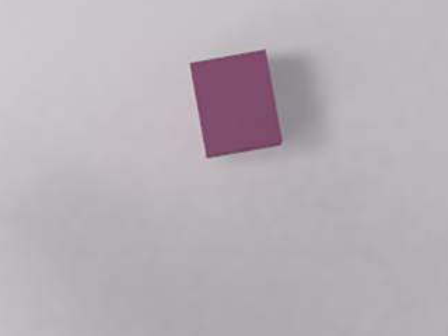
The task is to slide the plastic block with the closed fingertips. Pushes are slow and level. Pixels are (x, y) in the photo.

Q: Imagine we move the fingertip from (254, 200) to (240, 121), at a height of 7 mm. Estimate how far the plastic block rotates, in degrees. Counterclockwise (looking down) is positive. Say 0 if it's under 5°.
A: 0
